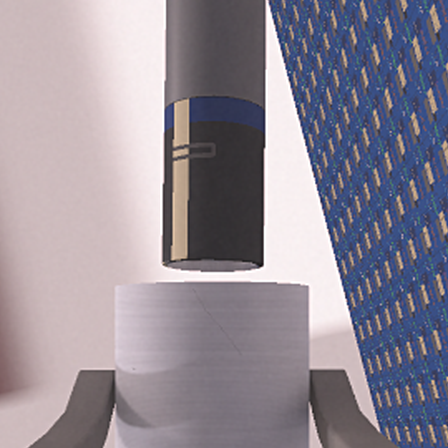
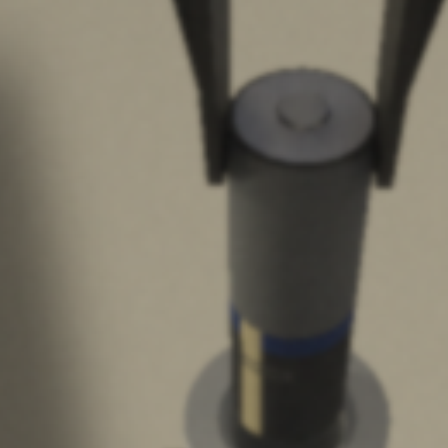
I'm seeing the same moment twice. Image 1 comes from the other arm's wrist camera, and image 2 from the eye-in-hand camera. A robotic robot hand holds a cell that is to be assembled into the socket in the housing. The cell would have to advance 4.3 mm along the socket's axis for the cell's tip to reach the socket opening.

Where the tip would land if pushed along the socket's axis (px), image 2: x=288, y=406
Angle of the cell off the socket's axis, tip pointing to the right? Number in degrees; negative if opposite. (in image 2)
-1
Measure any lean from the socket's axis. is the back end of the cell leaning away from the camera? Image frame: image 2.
yes
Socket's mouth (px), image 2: x=287, y=416
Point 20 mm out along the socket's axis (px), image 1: x=211, y=188
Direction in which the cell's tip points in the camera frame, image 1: [-0.01, 1.00, -0.04]
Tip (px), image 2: x=288, y=394
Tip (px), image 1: x=212, y=266
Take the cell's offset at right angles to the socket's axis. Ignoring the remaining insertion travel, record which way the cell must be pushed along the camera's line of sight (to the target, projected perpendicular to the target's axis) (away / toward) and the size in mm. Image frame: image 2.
Toward, 2 mm
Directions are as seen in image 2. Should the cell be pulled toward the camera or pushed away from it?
pulled
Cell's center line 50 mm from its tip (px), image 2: x=297, y=212
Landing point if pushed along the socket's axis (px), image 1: x=212, y=287
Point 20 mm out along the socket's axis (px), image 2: x=287, y=358
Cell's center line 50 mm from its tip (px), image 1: x=215, y=27
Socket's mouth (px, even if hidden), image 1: x=212, y=287
